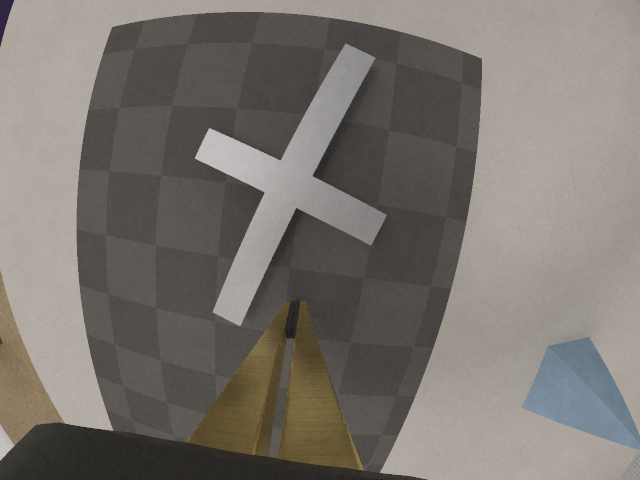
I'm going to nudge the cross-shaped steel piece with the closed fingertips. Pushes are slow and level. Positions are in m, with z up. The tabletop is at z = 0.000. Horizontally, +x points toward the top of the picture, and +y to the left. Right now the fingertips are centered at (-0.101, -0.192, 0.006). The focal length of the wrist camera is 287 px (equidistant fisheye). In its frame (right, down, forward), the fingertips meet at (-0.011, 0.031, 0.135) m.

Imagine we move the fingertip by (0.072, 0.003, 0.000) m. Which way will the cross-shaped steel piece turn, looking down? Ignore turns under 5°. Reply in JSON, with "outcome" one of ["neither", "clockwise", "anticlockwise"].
{"outcome": "neither"}
